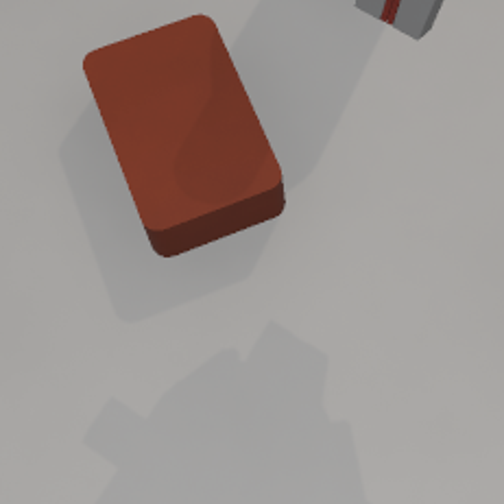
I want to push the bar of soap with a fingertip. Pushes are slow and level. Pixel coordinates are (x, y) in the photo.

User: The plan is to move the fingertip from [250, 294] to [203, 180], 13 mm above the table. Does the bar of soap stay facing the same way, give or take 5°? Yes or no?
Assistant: Yes
